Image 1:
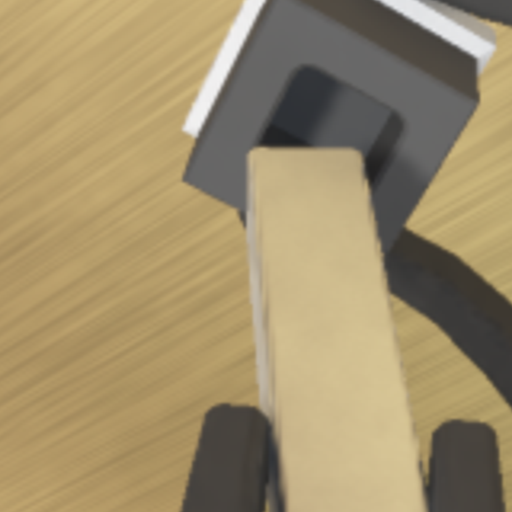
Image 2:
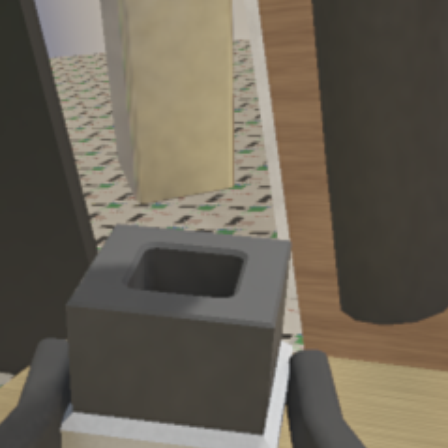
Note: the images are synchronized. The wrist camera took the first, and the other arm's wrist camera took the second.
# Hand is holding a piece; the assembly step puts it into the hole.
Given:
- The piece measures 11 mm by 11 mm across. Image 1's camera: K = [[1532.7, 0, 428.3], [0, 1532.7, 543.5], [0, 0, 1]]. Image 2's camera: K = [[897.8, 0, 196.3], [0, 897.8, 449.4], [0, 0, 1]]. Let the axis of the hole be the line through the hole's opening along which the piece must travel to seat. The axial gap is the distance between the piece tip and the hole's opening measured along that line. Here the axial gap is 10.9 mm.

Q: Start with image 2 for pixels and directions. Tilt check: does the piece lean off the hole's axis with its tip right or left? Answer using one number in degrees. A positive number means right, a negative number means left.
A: 4
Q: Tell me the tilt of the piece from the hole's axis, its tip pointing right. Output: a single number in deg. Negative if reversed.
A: 4
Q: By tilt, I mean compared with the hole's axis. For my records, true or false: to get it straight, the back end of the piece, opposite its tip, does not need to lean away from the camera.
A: False
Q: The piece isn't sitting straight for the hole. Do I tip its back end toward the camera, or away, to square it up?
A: Away
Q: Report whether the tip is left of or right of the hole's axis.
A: Left
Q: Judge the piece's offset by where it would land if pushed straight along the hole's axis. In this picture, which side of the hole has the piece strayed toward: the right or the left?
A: It has strayed toward the left.
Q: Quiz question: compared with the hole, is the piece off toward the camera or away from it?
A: Away from it
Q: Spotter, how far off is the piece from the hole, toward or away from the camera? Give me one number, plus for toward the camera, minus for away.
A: -1 mm
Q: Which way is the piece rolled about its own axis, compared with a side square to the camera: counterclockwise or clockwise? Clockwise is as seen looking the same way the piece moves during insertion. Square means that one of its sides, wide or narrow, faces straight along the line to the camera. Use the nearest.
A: Counterclockwise
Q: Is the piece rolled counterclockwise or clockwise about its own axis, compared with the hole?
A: Counterclockwise
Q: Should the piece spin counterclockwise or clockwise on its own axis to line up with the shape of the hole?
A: Clockwise
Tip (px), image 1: (303, 198)
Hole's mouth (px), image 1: (327, 144)
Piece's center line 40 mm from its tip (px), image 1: (339, 462)
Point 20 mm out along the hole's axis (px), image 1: (313, 226)
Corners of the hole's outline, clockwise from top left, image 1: (301, 63), (408, 123), (351, 220), (247, 164)
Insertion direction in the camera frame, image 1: [0.01, -0.59, 0.81]
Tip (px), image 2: (174, 173)
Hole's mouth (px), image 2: (187, 268)
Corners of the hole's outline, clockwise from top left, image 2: (146, 242), (245, 252), (232, 297), (124, 285)
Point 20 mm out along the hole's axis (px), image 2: (192, 90)
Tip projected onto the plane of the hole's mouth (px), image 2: (173, 263)
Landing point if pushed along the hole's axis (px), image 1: (311, 155)
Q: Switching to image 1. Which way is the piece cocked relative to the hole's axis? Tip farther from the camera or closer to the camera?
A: Closer
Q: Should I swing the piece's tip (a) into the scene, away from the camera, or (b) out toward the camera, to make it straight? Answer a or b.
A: a
